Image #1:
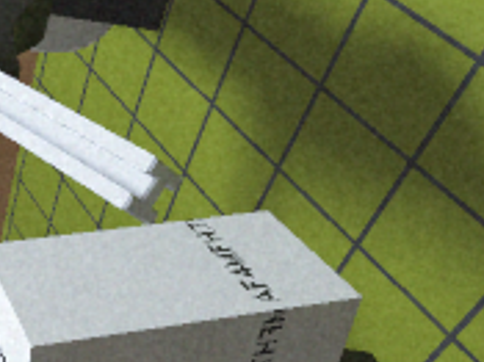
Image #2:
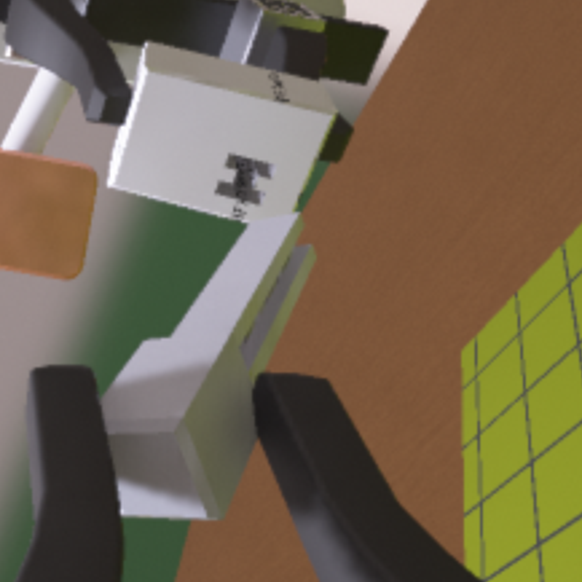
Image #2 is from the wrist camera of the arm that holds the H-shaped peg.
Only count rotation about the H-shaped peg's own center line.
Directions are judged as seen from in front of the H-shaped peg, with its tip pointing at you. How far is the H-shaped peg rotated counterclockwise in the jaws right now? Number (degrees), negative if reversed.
-29

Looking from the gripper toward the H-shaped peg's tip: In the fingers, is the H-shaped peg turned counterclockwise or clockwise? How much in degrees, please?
29 deg counterclockwise

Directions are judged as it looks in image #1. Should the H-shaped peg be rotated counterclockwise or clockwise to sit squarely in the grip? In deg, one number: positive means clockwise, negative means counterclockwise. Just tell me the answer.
-29

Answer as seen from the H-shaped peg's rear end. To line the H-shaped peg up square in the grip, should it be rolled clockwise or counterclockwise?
Clockwise
